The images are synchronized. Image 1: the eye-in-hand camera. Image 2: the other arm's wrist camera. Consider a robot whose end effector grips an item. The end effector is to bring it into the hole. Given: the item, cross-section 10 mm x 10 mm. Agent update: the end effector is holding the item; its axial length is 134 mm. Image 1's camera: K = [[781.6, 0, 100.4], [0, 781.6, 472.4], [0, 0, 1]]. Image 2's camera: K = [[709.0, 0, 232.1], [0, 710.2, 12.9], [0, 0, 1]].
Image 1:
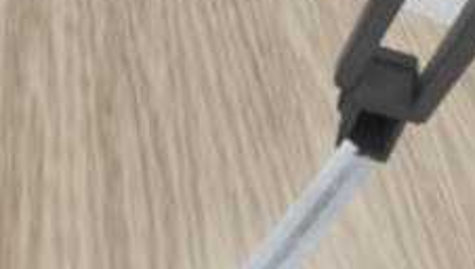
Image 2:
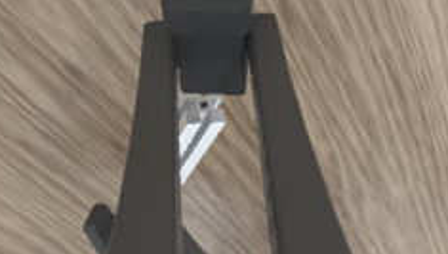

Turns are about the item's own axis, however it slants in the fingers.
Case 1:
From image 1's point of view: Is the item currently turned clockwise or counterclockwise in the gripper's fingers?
clockwise
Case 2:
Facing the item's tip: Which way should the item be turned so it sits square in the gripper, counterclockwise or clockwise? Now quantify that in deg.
clockwise, 20°
